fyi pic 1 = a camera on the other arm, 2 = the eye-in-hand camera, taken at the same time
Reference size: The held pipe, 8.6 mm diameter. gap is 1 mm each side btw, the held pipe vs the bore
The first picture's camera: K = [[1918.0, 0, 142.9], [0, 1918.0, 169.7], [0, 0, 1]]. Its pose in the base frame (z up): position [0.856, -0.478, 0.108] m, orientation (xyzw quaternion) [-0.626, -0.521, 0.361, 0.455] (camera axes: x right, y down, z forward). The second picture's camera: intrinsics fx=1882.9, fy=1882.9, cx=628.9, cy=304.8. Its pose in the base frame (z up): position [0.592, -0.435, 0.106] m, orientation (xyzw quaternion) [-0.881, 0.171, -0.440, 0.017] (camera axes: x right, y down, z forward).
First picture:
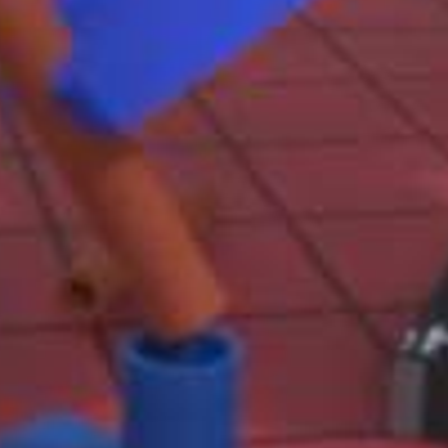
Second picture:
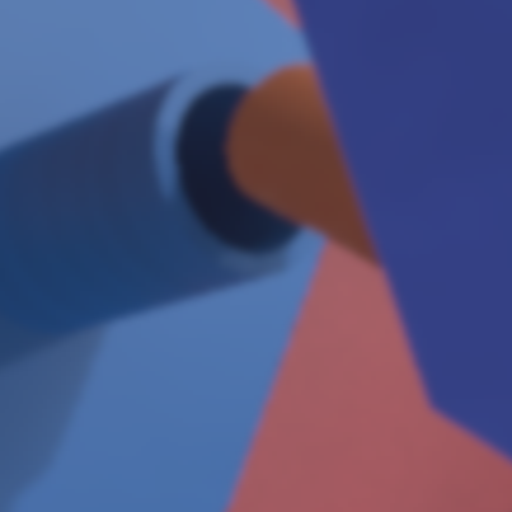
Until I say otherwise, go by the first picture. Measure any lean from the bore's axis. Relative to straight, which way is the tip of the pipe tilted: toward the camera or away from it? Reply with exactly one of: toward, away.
toward
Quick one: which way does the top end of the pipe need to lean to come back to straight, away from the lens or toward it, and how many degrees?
Toward the lens, 5°
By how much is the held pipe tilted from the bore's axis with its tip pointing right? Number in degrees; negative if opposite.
32
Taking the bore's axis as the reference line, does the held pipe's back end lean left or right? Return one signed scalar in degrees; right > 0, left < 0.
-32
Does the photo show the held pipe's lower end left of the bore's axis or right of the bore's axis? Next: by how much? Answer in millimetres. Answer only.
right, 1 mm
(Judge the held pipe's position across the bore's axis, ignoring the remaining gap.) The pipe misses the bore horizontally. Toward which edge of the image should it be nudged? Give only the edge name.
left
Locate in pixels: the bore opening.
[182, 347]
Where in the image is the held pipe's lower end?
[193, 319]
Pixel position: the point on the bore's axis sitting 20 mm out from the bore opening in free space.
[187, 174]
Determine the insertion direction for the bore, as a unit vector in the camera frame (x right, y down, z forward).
[-0.02, 0.95, 0.33]
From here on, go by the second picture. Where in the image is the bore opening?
[246, 168]
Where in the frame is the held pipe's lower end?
[290, 134]
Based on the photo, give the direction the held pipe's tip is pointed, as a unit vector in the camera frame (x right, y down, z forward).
[-0.70, -0.37, 0.61]
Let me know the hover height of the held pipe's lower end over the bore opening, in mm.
4 mm
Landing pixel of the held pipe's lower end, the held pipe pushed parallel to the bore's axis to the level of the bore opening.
[250, 148]
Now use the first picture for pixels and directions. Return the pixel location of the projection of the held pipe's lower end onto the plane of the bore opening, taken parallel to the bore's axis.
[192, 349]
